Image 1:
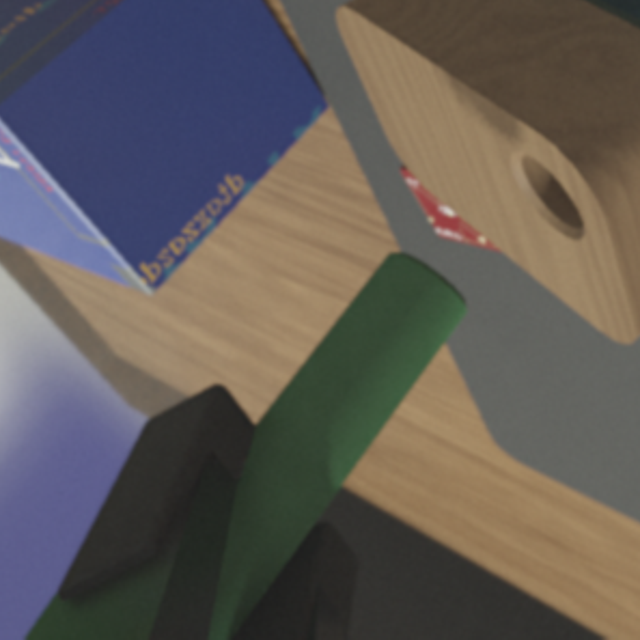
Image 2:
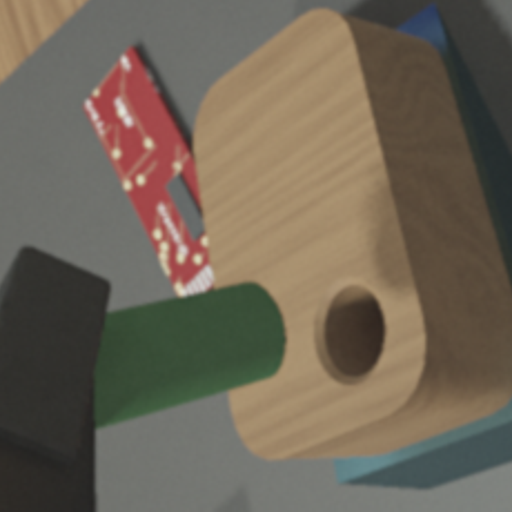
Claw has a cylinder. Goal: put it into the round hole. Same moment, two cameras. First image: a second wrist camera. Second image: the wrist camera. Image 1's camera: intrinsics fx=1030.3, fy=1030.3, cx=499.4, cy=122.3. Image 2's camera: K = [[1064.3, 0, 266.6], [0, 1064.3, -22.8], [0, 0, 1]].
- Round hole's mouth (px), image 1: (546, 196)
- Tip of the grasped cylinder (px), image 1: (430, 278)
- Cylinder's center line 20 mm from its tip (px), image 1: (336, 404)
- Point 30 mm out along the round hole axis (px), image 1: (382, 329)
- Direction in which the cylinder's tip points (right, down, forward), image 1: [0.57, -0.73, 0.37]
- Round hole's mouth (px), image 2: (348, 330)
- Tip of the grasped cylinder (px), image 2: (260, 328)
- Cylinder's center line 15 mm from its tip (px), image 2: (167, 352)
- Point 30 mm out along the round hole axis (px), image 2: (190, 320)
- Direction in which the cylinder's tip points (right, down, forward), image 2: [0.79, 0.00, 0.61]
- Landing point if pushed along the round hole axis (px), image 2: (371, 335)
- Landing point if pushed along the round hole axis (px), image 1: (550, 182)

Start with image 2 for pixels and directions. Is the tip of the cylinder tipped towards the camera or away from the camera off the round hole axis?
Towards

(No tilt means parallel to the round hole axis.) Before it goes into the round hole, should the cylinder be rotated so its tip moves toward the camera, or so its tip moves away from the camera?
It should be rotated so its tip moves away from the camera.

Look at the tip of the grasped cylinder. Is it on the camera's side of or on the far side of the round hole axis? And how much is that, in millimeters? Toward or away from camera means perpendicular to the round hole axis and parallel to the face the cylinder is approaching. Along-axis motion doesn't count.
Camera's side, 5 mm

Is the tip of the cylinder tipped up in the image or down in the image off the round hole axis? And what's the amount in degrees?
Up, 13.8°

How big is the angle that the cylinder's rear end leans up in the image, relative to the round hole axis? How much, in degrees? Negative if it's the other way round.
-13.8

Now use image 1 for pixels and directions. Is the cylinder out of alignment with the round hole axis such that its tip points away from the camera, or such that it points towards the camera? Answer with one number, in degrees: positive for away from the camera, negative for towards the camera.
+1.7
